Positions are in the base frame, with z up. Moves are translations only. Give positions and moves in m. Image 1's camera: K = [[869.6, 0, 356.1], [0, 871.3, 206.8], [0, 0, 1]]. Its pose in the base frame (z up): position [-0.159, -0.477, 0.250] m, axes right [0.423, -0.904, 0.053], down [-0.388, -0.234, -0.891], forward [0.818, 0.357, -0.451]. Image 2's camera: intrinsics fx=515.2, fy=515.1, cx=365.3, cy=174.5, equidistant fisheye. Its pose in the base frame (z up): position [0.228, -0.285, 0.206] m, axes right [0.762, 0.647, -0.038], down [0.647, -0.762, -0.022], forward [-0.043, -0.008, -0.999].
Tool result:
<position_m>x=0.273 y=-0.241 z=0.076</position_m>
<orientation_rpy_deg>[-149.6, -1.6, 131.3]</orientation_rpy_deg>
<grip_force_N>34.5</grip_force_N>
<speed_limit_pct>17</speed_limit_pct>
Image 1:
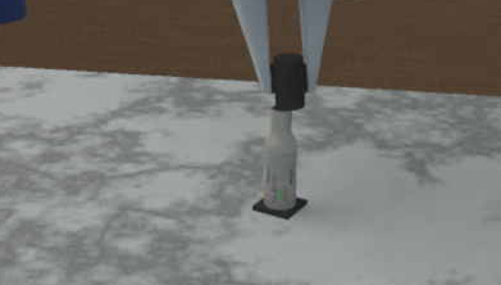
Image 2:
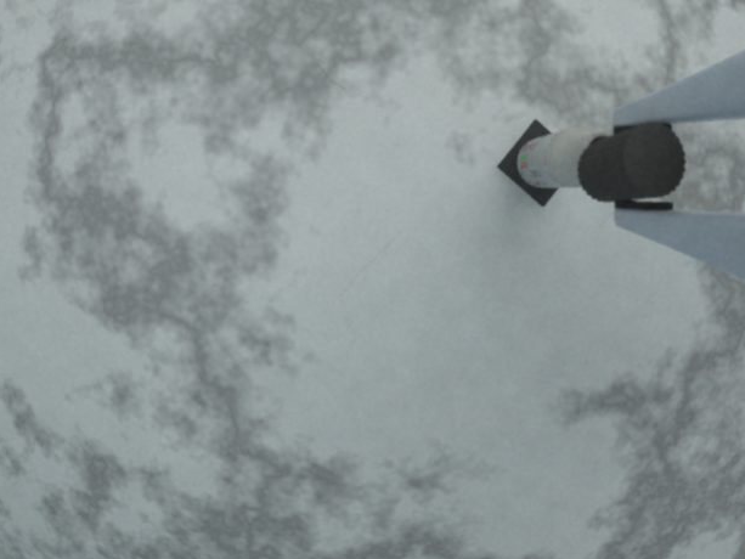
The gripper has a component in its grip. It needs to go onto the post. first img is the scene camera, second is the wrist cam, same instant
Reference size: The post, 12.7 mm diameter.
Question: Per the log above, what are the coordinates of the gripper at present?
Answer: x=0.273 y=-0.241 z=0.076

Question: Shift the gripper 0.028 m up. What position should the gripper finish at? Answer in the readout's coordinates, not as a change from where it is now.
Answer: x=0.273 y=-0.241 z=0.104

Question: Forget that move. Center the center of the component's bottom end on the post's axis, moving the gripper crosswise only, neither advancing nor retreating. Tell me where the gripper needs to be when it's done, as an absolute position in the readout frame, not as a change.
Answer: x=0.270 y=-0.237 z=0.076
